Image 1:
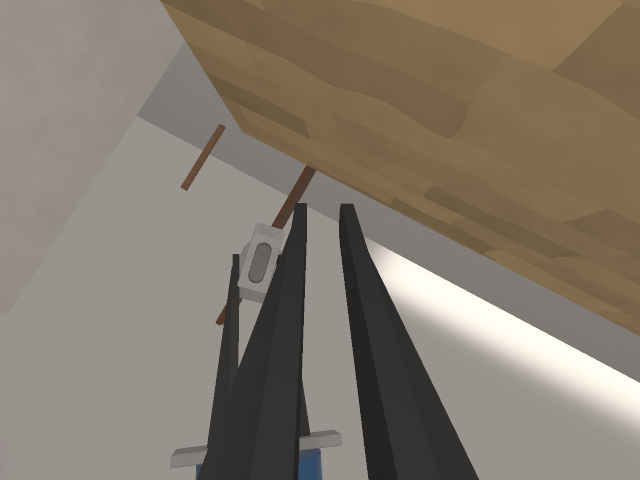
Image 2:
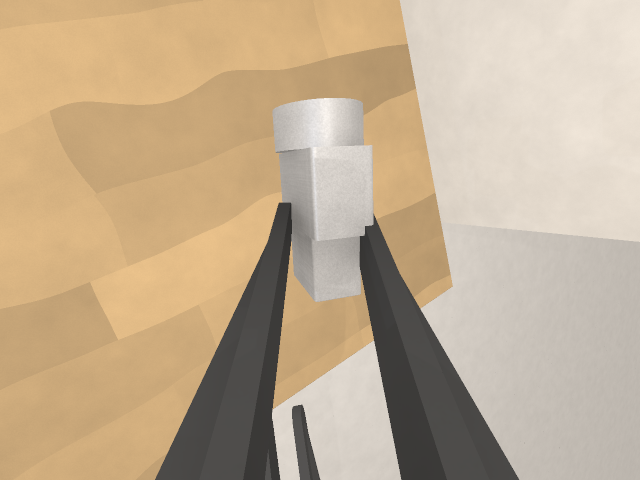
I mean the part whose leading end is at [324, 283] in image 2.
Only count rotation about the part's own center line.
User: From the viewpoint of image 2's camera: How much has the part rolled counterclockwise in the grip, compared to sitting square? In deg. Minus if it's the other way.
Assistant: 16.3

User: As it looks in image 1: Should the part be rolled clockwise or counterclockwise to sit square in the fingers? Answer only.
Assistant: Counterclockwise

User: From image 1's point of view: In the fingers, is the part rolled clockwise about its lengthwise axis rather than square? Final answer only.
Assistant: Yes
